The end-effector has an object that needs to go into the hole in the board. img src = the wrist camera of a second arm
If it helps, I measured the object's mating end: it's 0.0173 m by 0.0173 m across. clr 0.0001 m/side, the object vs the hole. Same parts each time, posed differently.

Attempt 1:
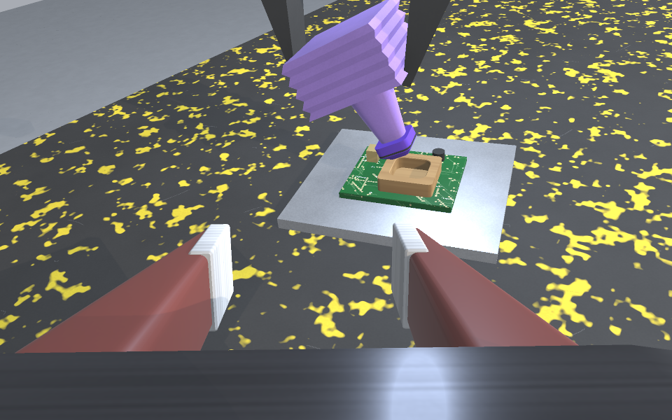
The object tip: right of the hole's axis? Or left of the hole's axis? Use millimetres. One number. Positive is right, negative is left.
-4.3
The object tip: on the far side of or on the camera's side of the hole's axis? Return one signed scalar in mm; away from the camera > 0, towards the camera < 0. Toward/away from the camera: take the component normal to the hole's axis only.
1.5
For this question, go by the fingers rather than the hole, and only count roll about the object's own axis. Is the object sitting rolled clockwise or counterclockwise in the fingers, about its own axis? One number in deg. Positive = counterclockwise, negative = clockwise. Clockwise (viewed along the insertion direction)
-1.3
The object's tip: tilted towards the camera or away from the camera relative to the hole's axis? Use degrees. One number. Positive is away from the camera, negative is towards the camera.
-6.2

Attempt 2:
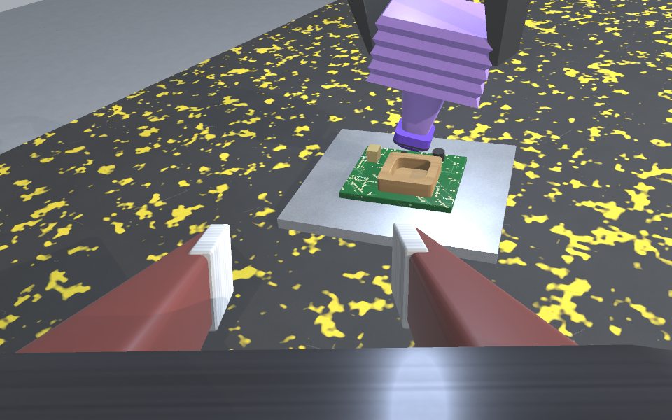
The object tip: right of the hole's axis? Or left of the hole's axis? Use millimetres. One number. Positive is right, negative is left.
0.5
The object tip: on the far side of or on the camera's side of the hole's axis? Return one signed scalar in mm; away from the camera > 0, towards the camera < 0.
2.3
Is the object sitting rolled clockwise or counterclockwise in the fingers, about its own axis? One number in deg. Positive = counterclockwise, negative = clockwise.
29.2
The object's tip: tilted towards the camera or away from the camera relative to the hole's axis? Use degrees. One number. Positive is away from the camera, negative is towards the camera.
3.3

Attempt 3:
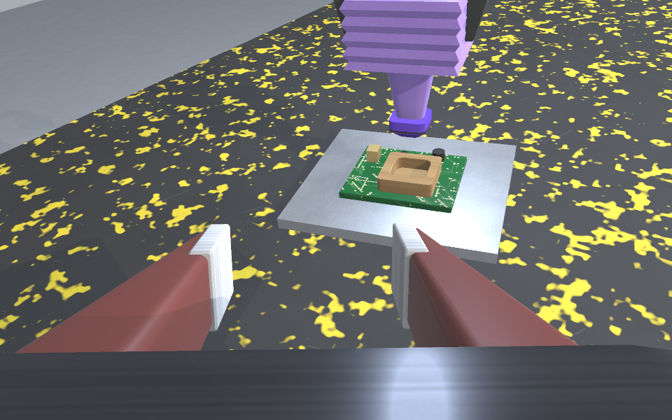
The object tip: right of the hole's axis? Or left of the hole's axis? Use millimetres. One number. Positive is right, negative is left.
0.0
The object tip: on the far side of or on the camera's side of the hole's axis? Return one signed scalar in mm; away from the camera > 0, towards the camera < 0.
0.0
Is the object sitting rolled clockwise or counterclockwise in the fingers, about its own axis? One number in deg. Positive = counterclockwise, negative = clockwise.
0.0
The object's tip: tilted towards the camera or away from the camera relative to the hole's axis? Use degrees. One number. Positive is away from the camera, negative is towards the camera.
0.0

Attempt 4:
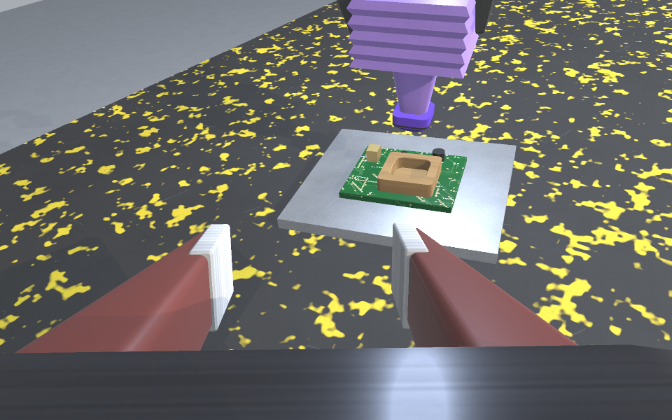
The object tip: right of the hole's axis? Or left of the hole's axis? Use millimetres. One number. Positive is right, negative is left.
1.1
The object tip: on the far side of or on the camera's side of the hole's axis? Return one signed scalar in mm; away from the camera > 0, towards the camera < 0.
4.9
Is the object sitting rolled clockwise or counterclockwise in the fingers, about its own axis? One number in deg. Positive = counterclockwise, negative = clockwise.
-0.4
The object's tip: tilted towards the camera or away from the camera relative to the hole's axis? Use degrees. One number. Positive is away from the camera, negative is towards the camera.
4.4

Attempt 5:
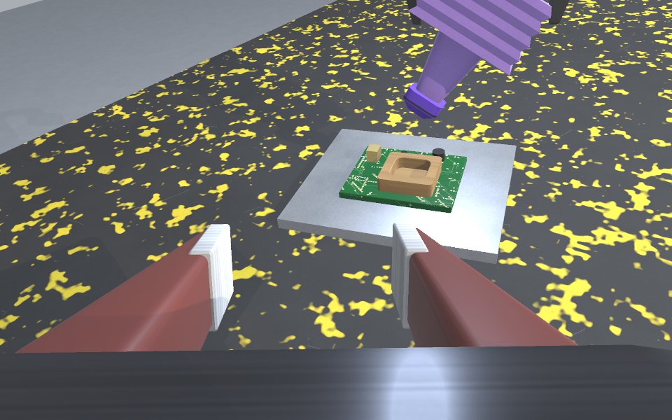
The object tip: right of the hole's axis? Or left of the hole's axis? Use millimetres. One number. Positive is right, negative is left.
3.1
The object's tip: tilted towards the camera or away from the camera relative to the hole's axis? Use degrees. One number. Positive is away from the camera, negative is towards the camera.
-6.9

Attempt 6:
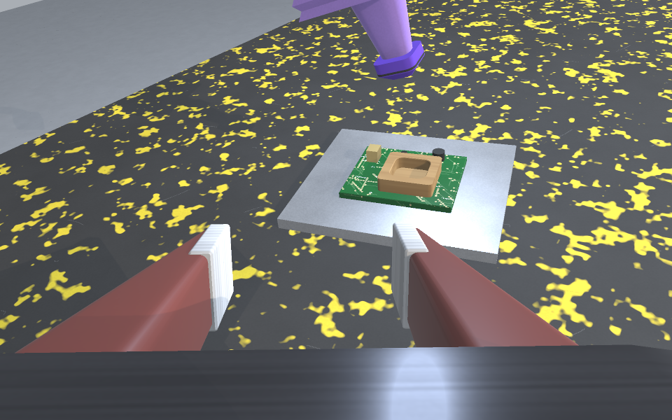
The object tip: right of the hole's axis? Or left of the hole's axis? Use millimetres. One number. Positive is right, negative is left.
-2.8
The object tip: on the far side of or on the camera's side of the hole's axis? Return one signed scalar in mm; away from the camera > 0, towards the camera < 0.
-11.4

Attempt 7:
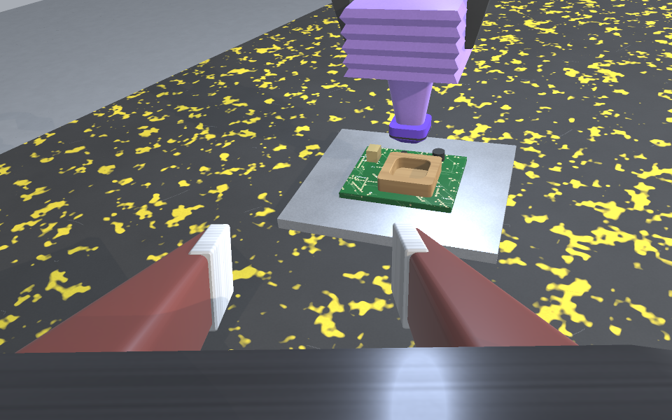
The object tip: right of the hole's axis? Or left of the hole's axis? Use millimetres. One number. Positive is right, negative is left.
0.0
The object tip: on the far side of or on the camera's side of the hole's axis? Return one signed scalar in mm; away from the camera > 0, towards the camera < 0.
-0.1
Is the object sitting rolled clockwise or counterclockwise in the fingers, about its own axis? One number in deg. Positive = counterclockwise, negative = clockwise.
0.0
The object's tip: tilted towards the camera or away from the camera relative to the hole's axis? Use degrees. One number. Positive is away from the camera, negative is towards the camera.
0.0

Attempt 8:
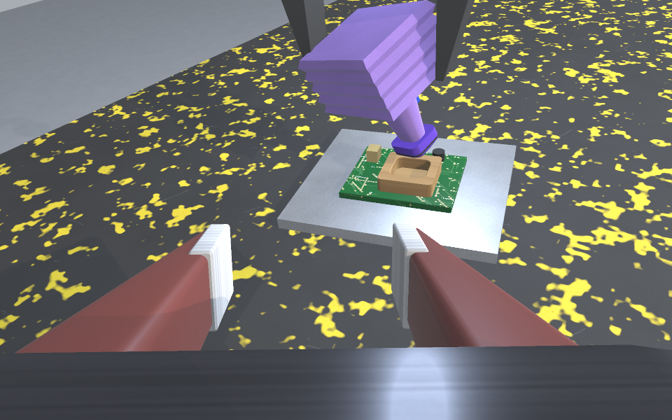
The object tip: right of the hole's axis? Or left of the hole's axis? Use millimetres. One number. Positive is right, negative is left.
4.5
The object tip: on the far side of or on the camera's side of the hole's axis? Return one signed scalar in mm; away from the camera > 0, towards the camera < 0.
-0.2
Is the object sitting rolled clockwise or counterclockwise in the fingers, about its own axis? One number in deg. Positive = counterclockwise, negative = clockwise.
-21.8
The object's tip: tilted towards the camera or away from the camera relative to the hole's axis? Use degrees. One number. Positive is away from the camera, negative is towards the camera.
5.8
